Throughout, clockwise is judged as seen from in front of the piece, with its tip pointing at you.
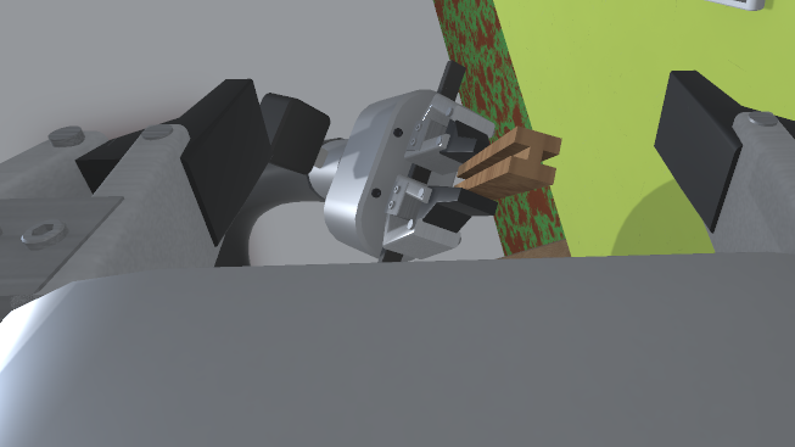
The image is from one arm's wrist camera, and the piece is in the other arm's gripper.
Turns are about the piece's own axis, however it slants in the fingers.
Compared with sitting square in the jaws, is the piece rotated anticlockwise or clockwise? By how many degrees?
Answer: Anticlockwise, 4°
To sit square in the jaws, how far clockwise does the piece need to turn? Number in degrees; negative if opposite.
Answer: 4
